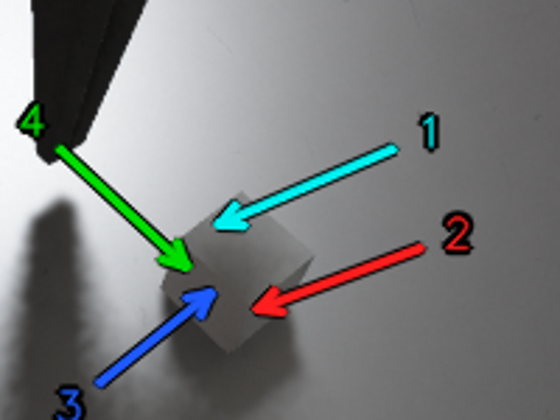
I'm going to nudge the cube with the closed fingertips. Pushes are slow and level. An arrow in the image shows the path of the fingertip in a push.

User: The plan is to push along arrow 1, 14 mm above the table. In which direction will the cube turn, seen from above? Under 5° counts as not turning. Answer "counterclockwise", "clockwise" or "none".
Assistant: counterclockwise
